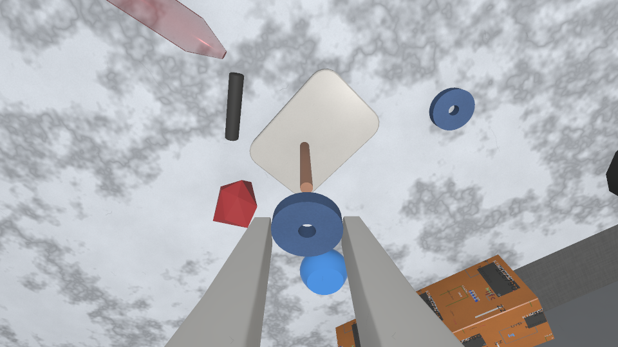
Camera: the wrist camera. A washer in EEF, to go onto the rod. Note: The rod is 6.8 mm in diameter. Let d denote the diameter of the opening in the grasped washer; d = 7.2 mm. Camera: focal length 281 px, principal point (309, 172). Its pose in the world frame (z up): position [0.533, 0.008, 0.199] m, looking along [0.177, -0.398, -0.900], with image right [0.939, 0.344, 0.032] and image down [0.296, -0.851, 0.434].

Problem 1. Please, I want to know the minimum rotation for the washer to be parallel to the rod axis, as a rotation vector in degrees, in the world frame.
[-5, 0, 0]

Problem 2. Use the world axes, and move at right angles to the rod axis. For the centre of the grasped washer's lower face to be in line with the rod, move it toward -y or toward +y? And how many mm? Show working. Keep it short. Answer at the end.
Move to the right ≈ 0.4 mm, along [0.93, 0.38, 0.00]
Move further from the camera ≈ 1.7 mm, along [0.38, -0.93, 0.00]
y: 0.4 × 0.38 + 1.7 × -0.93 = -1.4 mm
Final answer: 1.4 mm -y

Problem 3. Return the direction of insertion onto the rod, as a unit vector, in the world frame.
[0.00, 0.00, -1.00]

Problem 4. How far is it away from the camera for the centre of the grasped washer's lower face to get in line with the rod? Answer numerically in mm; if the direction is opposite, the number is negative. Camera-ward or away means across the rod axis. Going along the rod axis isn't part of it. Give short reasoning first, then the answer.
Leading end at (307, 220), rod at (306, 188)
Gap along the axis ≈ 31.0 mm
Pushed straight on, it lands at (305, 185)
Its miss has a component of 2.9 px nearer to the camera
Scale that way ≈ 1.68 px/mm
Offset = 2.9 / 1.68 = 1.7 mm
Final answer: 1.7

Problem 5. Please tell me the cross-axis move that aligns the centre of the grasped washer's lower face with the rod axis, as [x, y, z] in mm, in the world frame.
[1.0, -1.4, 0.0]

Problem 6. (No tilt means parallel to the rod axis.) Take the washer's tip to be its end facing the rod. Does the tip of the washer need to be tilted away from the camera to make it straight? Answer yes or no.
yes

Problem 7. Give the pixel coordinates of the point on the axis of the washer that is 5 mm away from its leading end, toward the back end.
(307, 228)

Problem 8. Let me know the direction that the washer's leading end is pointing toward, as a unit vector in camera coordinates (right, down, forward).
[0.01, -0.51, 0.86]
